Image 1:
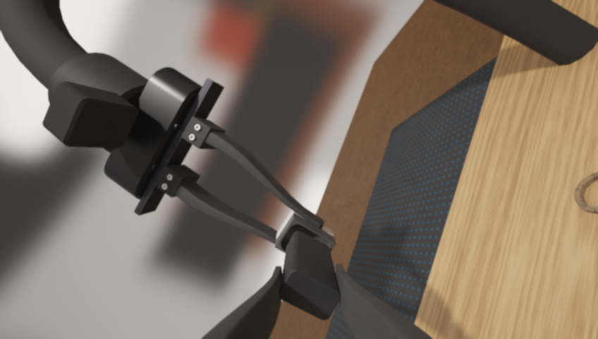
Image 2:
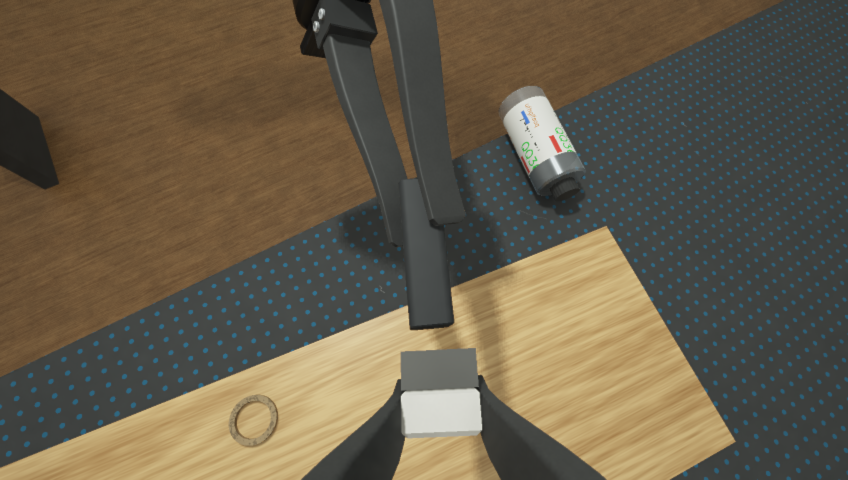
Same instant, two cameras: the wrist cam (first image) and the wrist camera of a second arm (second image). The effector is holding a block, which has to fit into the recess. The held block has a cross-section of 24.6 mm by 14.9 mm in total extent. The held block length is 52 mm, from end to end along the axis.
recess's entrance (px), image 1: (305, 245)
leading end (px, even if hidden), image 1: (307, 248)
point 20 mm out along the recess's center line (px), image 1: (306, 261)
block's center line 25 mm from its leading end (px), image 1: (308, 267)
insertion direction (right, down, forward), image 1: [-0.03, -0.16, 0.99]
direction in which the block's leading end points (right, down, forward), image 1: [0.00, -0.08, 1.00]
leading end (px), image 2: (430, 327)
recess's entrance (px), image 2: (438, 352)
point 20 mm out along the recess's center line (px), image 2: (436, 294)
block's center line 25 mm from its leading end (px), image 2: (424, 258)
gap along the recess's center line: 8 mm
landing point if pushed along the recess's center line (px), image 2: (431, 352)
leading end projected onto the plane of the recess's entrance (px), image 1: (307, 242)

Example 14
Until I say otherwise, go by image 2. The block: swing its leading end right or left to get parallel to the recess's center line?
left

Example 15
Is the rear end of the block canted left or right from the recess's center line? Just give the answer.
left

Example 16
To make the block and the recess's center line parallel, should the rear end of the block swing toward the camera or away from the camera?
away

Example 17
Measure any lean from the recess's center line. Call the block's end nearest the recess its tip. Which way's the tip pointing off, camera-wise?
Away from the camera.

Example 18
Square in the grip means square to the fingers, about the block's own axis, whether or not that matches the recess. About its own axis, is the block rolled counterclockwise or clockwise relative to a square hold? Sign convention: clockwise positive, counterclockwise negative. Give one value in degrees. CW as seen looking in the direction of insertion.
30
